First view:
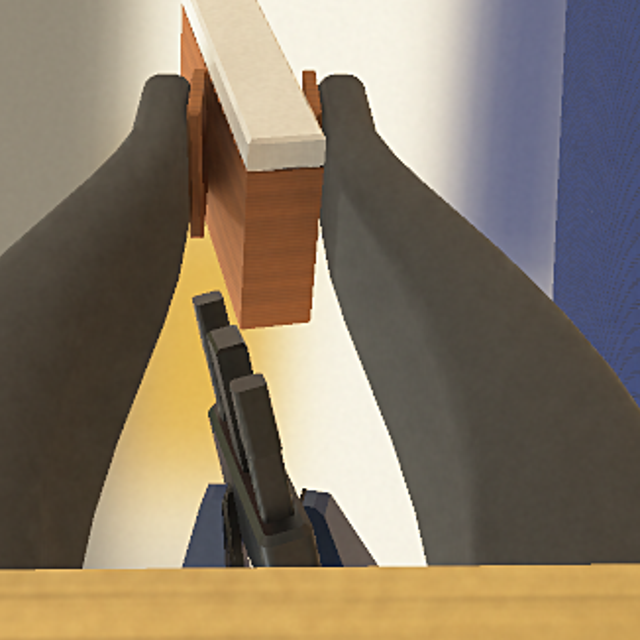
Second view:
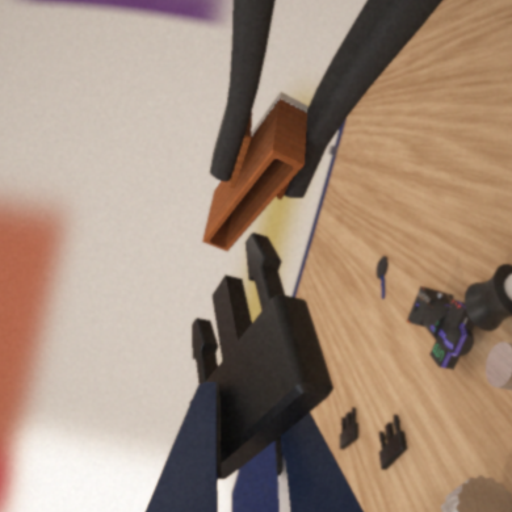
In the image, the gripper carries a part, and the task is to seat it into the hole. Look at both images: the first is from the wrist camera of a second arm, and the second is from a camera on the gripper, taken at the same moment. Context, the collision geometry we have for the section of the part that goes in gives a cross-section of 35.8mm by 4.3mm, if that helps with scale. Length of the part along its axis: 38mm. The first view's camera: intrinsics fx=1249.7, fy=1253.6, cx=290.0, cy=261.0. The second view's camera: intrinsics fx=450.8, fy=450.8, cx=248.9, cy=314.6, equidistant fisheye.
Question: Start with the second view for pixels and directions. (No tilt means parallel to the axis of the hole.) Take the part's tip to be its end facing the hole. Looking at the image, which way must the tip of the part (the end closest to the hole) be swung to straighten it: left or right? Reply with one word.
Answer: right
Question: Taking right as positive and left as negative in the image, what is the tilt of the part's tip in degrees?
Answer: -15°
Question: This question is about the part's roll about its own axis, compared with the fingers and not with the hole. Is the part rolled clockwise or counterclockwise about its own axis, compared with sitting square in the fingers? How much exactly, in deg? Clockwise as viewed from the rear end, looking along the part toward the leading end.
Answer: 26 deg clockwise
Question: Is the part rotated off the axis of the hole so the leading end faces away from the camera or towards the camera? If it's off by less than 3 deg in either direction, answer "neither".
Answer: away
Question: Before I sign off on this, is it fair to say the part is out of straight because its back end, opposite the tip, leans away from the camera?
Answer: No
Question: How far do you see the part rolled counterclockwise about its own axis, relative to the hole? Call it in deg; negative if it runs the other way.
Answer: -1
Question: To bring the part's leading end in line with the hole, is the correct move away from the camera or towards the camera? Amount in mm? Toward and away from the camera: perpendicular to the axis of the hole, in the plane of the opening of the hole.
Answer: 3.6 mm towards
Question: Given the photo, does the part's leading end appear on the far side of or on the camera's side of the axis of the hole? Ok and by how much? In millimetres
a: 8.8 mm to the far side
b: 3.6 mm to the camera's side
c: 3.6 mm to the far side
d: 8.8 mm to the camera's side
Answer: c
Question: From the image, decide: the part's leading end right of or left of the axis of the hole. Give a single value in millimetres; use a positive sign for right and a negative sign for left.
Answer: -1.6
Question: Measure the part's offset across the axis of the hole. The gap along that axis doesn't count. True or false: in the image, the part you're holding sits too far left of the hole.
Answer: True
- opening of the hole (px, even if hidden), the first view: (239, 226)
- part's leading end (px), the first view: (226, 336)
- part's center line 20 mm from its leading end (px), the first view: (255, 463)
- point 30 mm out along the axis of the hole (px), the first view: (231, 408)
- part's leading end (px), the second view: (226, 285)
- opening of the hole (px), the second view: (246, 208)
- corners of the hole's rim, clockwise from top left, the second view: (275, 157), (295, 167), (225, 248), (208, 242)
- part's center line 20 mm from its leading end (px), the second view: (240, 359)
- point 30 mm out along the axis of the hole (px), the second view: (228, 315)
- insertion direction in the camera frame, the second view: [0.12, -0.87, 0.47]
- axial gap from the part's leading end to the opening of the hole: 20.6 mm
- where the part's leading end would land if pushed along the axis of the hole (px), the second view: (238, 216)
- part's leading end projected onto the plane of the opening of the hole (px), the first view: (230, 208)
